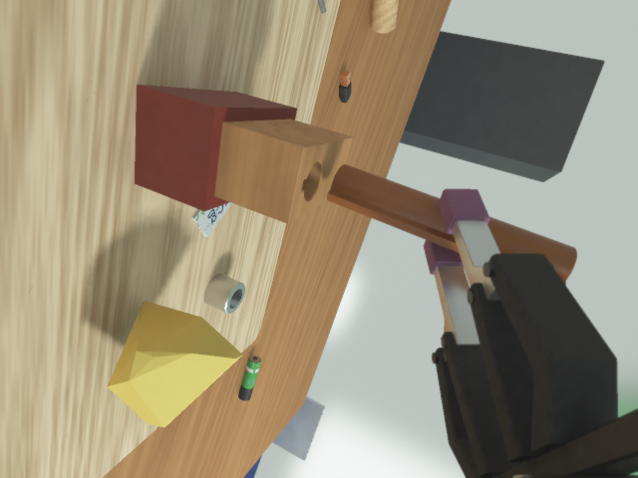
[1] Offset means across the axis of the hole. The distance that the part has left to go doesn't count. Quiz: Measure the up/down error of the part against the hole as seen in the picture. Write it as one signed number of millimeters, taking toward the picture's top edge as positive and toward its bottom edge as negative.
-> +3.3 mm
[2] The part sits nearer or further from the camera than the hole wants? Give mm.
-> Further, 12.1 mm.
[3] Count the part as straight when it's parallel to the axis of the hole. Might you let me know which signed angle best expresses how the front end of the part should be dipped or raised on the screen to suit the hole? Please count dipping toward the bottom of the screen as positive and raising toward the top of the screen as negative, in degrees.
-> +3°
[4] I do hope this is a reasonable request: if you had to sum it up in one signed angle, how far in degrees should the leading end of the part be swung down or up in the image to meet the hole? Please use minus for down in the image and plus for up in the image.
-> -3°
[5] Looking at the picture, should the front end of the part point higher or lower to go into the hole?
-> lower
